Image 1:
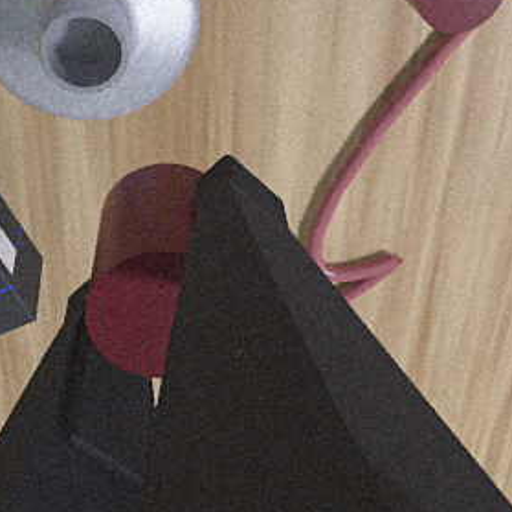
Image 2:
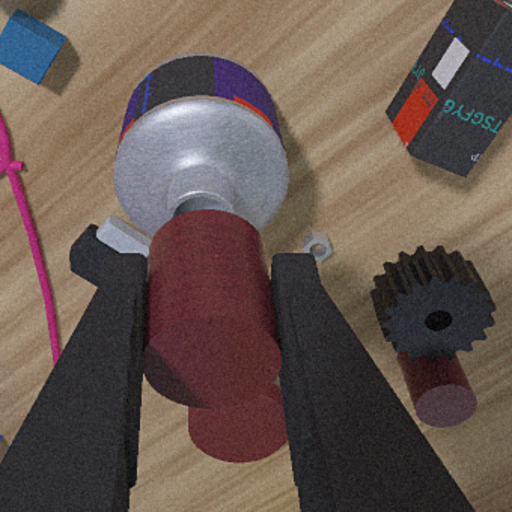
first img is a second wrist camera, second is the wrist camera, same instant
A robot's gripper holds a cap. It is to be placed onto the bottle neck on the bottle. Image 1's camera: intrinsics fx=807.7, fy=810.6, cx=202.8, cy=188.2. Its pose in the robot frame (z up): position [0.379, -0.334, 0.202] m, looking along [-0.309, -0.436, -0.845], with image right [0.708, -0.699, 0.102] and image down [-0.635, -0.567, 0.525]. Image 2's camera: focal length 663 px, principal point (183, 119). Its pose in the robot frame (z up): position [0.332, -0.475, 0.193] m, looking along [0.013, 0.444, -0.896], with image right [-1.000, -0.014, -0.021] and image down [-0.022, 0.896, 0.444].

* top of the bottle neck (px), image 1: (84, 53)
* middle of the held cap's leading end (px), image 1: (167, 221)
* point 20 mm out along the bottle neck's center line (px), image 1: (82, 95)
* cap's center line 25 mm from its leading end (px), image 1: (165, 312)
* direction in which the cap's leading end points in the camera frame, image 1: [-0.03, -0.49, 0.87]
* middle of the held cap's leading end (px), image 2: (206, 253)
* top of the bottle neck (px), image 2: (200, 220)
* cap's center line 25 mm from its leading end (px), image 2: (211, 358)
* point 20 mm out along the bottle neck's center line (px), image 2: (201, 269)
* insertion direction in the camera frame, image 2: [0.02, -0.44, 0.90]
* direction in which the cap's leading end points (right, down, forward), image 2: [0.00, -0.52, 0.85]
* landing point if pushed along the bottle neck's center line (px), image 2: (205, 154)
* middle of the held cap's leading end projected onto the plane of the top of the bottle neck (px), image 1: (155, 116)

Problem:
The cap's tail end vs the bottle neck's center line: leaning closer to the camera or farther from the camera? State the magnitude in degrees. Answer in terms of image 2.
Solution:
farther, 5 degrees

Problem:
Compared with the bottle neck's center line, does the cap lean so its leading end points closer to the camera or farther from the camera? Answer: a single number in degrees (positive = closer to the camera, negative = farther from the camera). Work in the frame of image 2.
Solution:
+5

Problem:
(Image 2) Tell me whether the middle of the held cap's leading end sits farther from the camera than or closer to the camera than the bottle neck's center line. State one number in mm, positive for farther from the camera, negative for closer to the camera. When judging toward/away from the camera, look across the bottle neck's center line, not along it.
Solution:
-20.3

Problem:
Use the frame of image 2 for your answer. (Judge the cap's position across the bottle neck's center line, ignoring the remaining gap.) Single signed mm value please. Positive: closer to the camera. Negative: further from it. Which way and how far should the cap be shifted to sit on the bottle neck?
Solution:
-20.3

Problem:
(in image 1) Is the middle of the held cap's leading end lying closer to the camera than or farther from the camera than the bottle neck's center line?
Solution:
farther

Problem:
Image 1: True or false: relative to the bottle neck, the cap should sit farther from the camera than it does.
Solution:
False
